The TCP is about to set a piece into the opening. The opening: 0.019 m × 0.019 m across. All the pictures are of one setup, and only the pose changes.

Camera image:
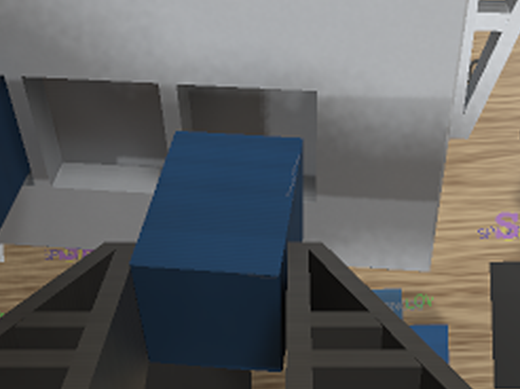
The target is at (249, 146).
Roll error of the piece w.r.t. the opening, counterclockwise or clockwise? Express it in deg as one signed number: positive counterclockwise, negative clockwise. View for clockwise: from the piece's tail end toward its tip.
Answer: 0.0
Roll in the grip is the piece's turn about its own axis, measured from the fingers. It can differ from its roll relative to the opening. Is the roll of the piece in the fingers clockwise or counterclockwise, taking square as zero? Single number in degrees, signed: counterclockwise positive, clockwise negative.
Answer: 0.5
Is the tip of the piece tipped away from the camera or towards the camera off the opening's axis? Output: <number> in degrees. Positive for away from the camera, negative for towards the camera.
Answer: 0.0

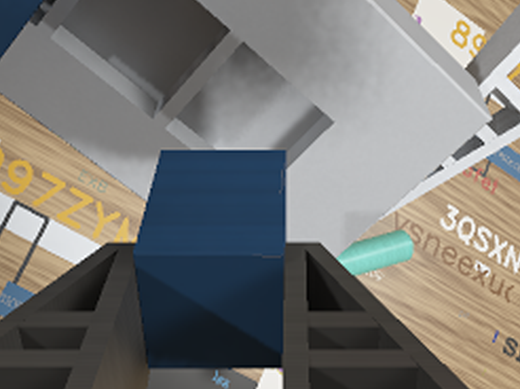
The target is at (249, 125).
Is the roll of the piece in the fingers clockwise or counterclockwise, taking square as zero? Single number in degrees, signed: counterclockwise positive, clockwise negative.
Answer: 0.0
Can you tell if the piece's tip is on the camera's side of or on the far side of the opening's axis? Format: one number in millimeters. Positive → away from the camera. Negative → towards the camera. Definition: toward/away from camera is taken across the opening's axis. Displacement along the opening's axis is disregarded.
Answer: 1.5
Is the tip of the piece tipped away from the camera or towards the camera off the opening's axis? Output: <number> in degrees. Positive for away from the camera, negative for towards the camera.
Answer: 0.0

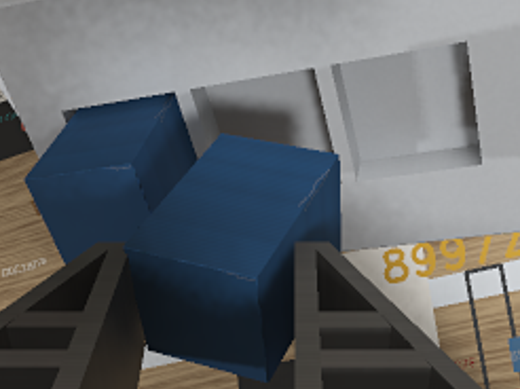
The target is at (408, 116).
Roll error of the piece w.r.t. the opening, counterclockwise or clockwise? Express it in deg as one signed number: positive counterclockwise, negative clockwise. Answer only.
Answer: -11.9
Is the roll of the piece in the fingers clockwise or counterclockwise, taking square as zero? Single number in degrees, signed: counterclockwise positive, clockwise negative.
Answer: 3.3
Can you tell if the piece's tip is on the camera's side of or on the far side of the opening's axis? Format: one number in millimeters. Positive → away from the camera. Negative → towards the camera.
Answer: 6.6
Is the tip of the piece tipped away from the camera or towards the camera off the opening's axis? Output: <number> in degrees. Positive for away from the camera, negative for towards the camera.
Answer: -6.5

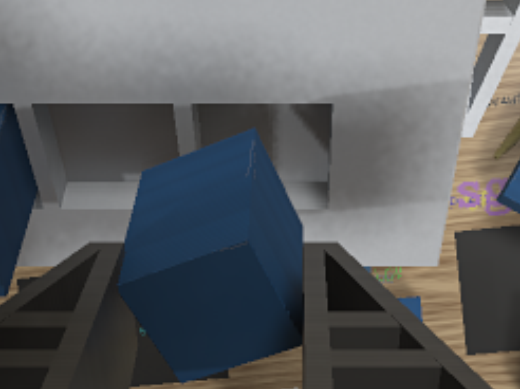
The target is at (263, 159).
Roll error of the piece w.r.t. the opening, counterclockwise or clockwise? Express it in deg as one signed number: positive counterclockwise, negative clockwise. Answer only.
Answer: 22.6
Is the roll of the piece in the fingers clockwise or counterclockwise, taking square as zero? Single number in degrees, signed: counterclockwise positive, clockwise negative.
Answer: 22.6
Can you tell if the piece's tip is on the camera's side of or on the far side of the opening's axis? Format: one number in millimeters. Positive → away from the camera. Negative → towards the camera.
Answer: 0.8
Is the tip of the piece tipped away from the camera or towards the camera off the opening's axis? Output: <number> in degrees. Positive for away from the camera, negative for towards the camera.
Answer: 9.9
